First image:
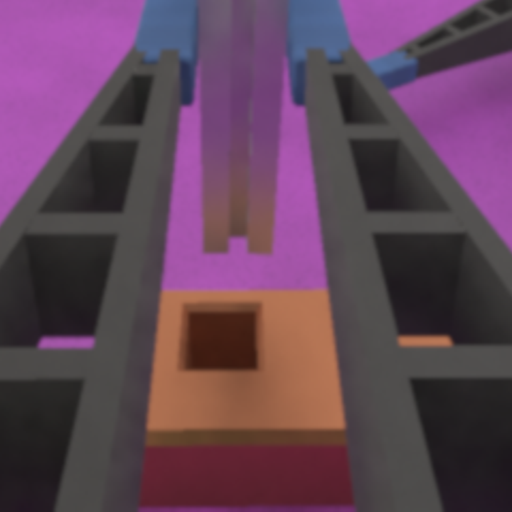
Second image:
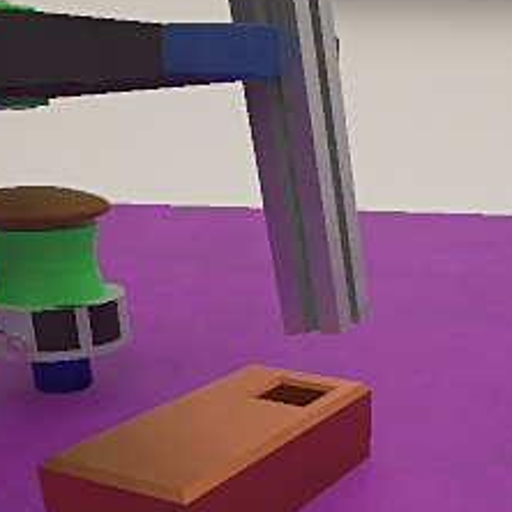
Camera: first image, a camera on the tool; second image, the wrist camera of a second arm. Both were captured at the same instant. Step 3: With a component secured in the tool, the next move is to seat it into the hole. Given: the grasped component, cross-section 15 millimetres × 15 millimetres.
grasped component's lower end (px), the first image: (237, 226)
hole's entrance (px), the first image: (221, 335)
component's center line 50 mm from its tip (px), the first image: (241, 48)
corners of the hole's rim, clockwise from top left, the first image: (188, 307), (256, 306), (258, 365), (183, 365)
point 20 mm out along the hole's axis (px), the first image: (220, 266)
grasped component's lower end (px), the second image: (328, 326)
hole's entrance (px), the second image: (291, 391)
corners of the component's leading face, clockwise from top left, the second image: (285, 334), (316, 320), (370, 318), (340, 333)
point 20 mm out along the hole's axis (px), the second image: (289, 313)
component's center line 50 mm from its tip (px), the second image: (293, 88)
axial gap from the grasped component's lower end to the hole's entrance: 0.0191 m
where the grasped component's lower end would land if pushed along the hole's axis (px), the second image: (328, 403)
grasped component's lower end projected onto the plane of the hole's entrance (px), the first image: (238, 289)
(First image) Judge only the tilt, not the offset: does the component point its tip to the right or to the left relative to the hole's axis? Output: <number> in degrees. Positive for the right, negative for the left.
-1
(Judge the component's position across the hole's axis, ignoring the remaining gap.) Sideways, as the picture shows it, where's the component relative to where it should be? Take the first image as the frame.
Too far right
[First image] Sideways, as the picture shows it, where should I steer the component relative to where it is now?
Further left
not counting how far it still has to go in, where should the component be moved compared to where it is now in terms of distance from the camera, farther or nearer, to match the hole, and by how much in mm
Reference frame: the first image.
nearer, 12.9 mm
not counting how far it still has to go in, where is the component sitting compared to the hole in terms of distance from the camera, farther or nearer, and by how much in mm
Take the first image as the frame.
farther, 12.9 mm
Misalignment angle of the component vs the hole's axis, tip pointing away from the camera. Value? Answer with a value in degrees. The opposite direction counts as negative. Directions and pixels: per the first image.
9
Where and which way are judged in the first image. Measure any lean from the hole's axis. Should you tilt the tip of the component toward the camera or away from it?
toward
